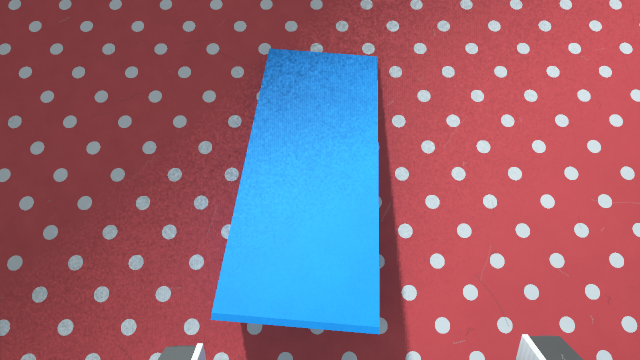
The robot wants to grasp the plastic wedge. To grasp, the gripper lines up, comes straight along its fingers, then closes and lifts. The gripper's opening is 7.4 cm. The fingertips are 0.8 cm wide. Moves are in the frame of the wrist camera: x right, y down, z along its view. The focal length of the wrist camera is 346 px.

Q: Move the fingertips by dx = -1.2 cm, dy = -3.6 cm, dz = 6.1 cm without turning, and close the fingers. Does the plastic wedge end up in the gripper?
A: Yes.
